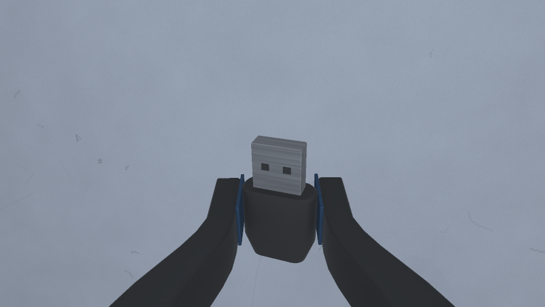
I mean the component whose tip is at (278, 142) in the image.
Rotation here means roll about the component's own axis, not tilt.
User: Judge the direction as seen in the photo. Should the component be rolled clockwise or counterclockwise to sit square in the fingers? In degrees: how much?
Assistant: counterclockwise, 19°
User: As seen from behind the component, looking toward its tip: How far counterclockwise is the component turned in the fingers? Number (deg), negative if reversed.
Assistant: 19
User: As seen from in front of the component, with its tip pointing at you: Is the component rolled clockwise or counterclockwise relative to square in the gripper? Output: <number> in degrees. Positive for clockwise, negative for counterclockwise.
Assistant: 19
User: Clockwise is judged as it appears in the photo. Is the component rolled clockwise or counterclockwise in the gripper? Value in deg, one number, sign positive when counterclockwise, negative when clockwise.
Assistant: -19
